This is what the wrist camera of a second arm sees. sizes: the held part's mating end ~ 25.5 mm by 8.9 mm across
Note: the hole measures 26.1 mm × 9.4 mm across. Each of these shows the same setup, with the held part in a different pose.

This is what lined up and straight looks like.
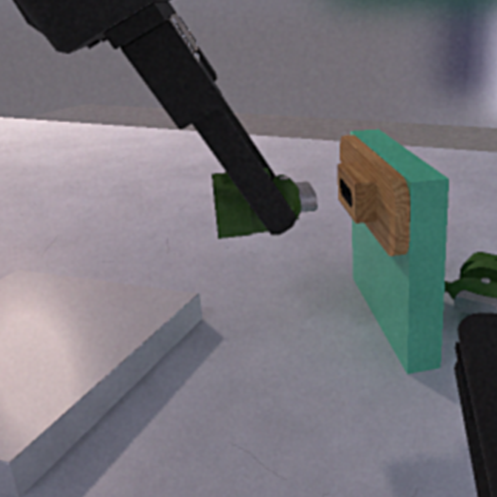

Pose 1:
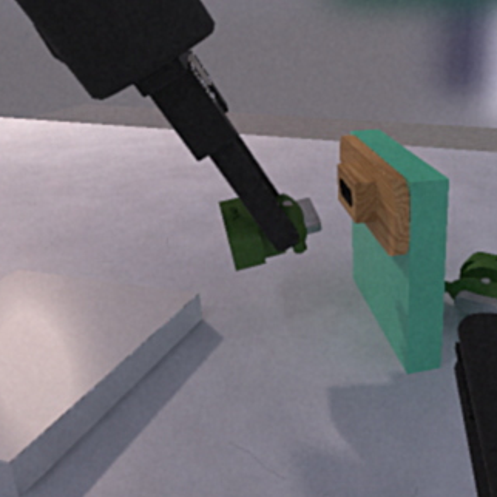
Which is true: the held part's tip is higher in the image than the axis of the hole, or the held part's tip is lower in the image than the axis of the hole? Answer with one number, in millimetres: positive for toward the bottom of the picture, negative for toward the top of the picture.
9.0
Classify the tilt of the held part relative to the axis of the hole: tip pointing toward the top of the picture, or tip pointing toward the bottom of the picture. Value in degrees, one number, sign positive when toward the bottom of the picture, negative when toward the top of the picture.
-8
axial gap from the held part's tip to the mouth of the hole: 12.6 mm

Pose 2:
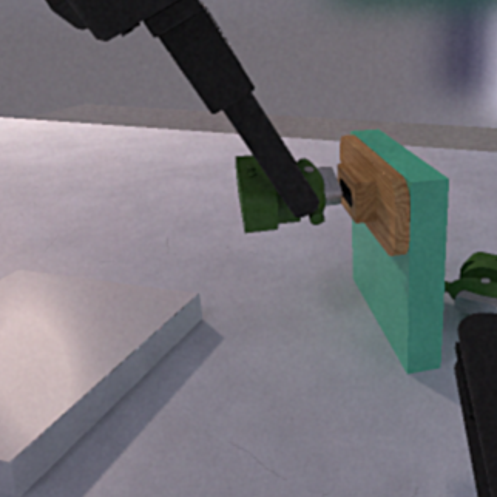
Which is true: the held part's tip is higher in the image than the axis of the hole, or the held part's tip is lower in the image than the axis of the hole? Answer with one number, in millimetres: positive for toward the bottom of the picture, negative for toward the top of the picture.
-4.1
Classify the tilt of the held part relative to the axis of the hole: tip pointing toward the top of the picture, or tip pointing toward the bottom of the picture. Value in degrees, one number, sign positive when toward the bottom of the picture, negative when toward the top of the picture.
0
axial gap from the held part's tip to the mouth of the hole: 4.7 mm

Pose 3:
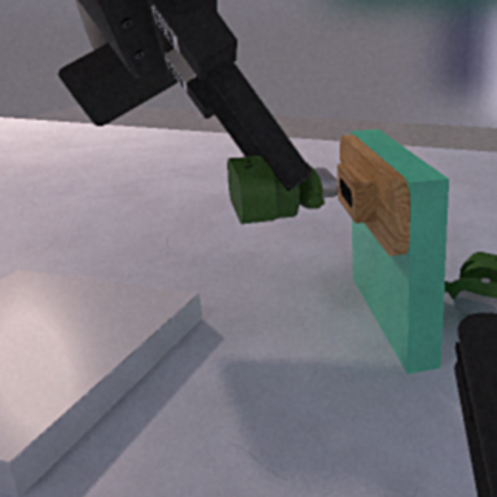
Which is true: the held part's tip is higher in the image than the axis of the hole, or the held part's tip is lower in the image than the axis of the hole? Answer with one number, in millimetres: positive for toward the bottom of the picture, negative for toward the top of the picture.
-5.9
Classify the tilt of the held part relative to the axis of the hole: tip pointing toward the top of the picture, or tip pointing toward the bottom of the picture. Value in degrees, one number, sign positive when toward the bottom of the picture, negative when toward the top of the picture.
0
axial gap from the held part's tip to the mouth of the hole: 7.3 mm
